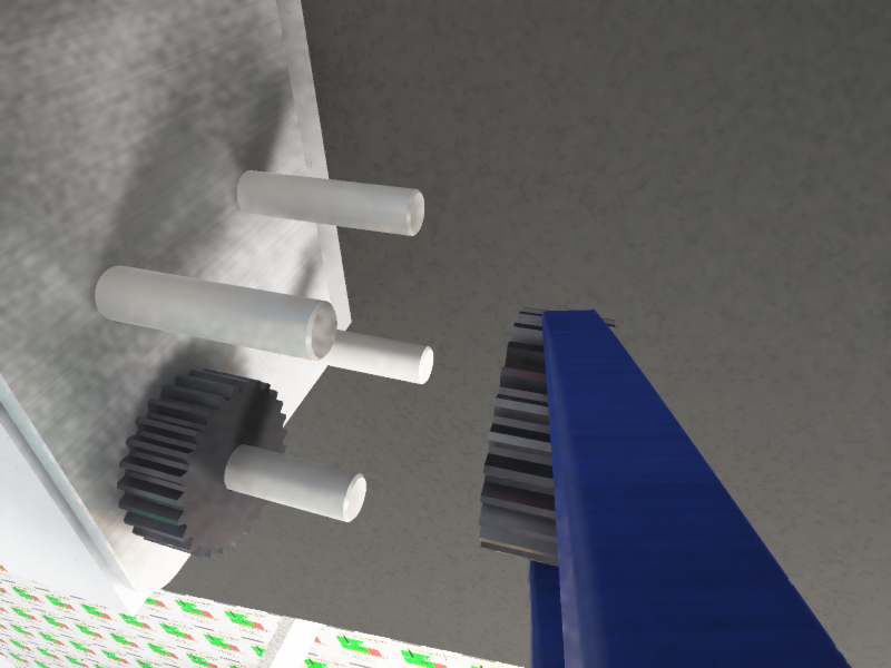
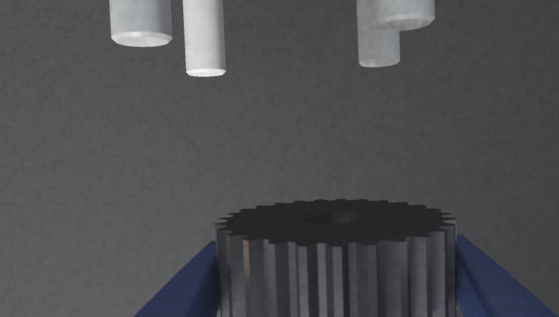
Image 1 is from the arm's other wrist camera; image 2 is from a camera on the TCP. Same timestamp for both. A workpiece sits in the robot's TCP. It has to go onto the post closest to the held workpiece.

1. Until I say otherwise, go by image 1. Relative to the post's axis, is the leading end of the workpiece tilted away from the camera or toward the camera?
Toward
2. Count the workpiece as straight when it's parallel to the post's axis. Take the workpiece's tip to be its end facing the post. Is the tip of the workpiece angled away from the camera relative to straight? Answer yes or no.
no
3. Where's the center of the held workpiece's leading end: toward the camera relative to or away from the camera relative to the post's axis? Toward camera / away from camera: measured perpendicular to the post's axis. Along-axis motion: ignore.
Away
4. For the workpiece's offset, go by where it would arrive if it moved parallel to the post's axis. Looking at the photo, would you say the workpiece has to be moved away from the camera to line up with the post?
No
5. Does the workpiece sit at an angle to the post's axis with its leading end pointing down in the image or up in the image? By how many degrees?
Down, 1.3 deg
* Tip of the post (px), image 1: (324, 331)
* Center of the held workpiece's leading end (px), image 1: (506, 425)
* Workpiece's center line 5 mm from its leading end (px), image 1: (536, 431)
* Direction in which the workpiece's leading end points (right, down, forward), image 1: [-0.96, -0.15, 0.23]
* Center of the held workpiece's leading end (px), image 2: (332, 217)
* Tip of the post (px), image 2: (402, 25)
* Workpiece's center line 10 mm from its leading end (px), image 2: (334, 275)
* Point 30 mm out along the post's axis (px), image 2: (409, 205)
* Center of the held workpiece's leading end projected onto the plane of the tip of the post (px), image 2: (325, 29)
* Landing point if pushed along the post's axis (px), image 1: (335, 388)
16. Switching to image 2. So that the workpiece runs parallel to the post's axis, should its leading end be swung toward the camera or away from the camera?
Away
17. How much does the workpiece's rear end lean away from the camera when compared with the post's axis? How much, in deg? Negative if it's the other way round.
2.5
